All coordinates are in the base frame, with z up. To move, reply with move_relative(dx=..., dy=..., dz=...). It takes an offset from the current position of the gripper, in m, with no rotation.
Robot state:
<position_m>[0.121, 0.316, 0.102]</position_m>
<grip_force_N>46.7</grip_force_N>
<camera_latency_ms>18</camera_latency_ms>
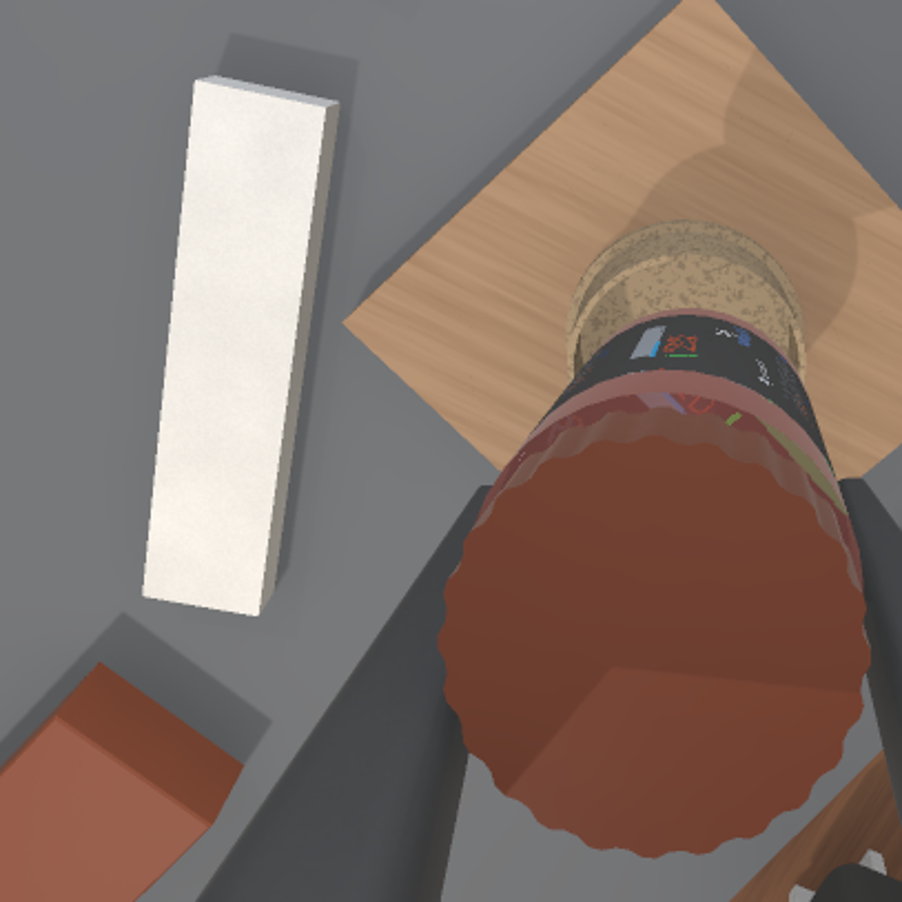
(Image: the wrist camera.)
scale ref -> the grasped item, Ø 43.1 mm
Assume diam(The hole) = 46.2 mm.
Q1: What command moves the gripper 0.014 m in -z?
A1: move_relative(dx=0.000, dy=0.000, dz=-0.014)
